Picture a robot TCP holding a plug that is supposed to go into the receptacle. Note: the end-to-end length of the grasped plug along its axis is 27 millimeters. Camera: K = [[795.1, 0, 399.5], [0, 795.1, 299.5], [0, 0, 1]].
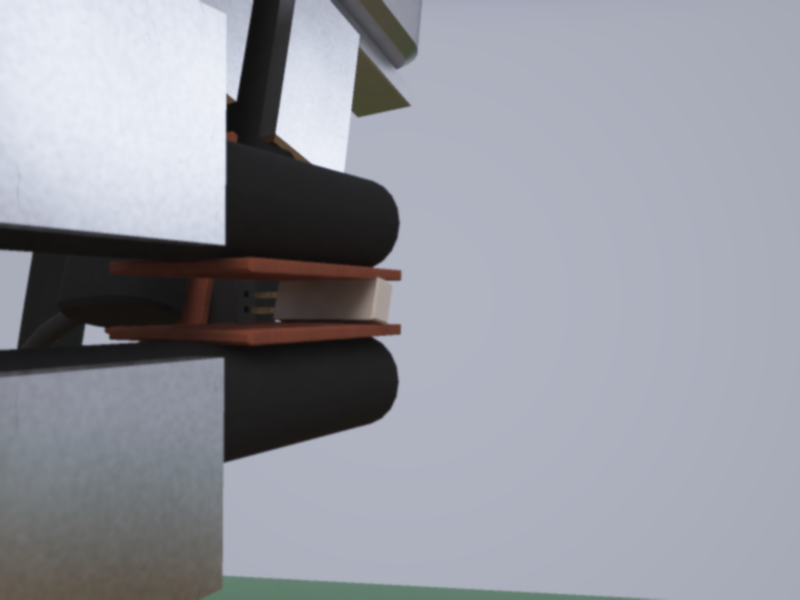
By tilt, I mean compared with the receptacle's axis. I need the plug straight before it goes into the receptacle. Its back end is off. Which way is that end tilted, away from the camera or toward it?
Toward the camera.

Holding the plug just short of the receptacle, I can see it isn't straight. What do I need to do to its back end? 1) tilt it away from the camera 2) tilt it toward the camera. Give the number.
1

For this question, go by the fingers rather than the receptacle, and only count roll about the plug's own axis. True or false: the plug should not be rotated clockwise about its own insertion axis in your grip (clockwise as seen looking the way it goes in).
True

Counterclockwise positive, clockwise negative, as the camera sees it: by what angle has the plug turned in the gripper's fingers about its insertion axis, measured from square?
-13.3°

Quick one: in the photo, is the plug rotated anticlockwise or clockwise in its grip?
It's rotated clockwise in its grip.

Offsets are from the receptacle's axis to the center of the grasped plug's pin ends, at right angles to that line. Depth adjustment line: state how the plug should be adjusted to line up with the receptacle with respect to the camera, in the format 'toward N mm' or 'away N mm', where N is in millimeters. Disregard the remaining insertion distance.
away 1.8 mm

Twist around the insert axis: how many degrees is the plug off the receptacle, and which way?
13.4°, clockwise
